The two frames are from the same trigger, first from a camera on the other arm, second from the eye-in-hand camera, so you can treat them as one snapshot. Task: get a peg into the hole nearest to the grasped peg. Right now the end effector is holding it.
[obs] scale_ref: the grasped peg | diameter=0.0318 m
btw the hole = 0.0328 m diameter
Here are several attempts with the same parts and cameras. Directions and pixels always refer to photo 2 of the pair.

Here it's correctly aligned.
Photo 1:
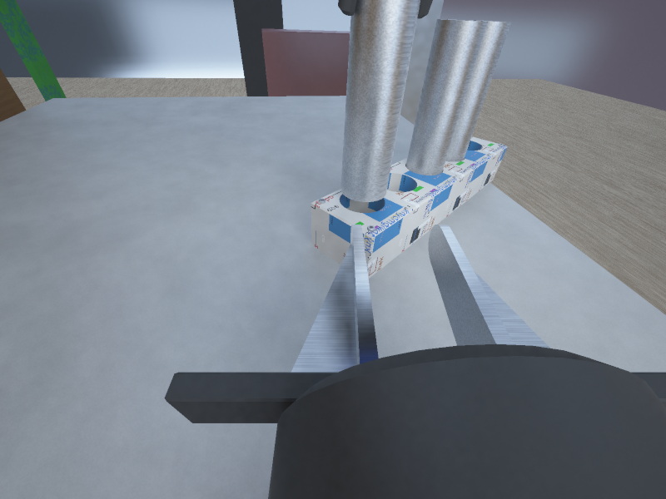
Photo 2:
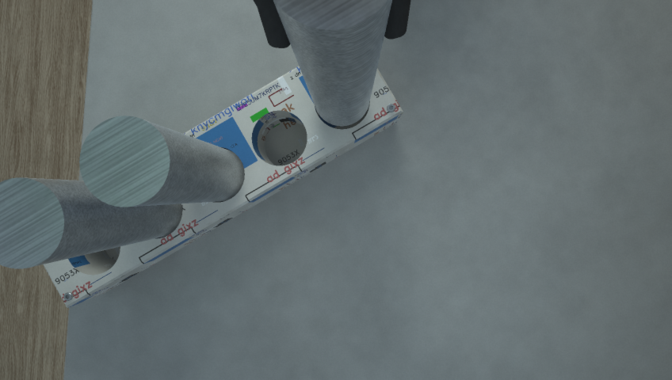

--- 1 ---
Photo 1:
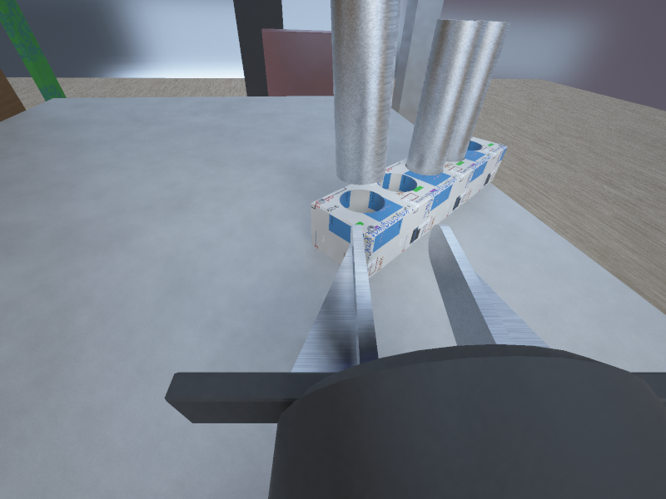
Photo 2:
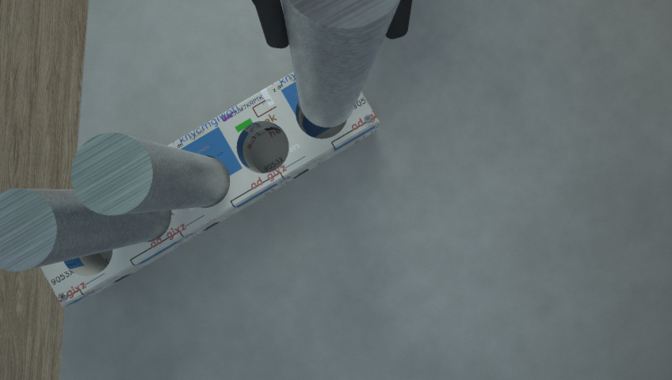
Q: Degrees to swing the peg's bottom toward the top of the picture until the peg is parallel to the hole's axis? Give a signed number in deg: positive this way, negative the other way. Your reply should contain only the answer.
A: 0
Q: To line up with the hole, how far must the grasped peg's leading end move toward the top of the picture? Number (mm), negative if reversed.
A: -2.9
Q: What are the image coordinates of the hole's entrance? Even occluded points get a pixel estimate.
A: (321, 112)
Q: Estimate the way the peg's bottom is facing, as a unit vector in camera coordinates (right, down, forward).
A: [-0.06, 0.03, 1.00]
